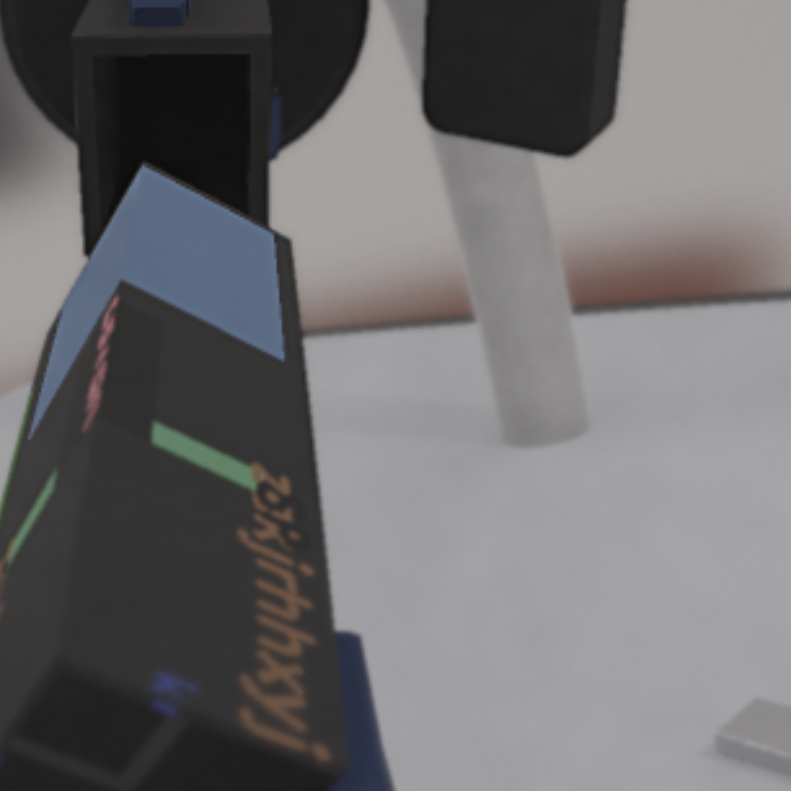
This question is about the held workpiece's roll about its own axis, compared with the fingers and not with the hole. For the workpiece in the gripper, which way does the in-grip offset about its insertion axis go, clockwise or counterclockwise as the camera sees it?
clockwise

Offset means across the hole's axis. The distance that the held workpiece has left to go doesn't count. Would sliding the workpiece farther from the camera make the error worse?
Yes

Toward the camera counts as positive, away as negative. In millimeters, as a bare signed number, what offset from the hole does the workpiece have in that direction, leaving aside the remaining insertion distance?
-8.6

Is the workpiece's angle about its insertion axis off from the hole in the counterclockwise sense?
No.

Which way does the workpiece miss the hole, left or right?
right
